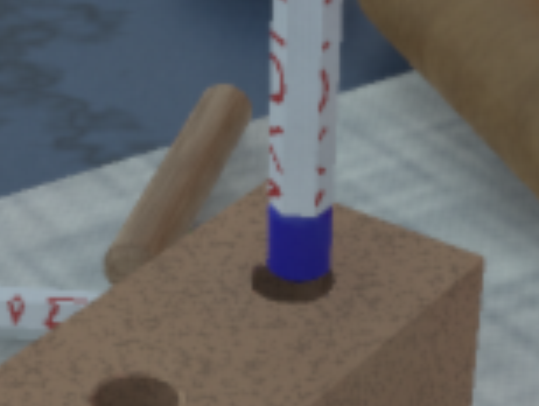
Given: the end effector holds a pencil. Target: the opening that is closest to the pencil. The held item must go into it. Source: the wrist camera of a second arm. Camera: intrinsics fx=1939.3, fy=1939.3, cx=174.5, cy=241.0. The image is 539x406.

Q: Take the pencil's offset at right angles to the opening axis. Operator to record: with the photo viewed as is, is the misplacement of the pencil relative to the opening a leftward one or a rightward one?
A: Rightward

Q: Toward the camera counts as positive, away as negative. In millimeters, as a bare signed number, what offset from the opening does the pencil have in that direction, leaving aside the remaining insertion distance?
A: -1.9

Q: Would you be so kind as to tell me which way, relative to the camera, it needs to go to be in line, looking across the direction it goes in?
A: Toward the camera

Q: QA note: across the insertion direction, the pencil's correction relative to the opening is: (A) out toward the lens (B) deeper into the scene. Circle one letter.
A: A
